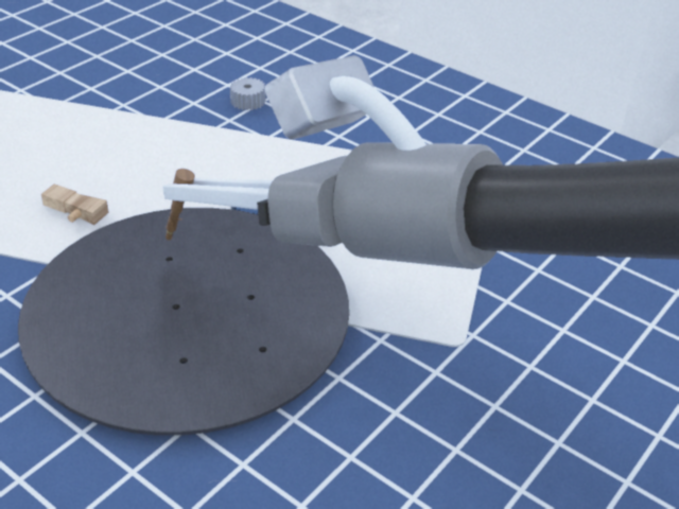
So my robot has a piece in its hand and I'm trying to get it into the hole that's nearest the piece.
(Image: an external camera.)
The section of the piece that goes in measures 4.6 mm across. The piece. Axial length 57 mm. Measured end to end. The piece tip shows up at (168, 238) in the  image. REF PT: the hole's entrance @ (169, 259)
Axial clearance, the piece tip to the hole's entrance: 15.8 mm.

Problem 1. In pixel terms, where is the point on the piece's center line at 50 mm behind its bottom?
(183, 183)
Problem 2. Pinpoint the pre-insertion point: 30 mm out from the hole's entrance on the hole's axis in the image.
(165, 225)
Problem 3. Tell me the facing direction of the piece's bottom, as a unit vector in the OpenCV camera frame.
[-0.31, 0.73, 0.61]
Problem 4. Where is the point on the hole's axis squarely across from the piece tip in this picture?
(167, 241)
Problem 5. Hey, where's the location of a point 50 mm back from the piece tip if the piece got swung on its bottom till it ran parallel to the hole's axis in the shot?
(162, 180)
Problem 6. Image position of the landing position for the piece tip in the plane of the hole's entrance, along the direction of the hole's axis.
(170, 256)
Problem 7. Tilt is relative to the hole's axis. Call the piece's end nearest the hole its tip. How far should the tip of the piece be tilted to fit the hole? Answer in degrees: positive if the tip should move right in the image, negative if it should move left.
+16°
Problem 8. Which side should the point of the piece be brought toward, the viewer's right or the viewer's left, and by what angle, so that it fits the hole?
The viewer's right, 16°
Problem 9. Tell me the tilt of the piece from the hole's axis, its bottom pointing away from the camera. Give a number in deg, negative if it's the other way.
3
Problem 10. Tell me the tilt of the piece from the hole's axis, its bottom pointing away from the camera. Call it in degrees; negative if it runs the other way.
3
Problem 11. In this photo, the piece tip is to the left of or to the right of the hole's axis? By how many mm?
Right, 0.9 mm
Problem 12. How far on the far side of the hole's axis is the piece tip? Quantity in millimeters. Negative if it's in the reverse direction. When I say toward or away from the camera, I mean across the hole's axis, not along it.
3.4
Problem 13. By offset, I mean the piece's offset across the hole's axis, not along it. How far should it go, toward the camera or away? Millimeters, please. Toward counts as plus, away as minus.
+3.4 mm
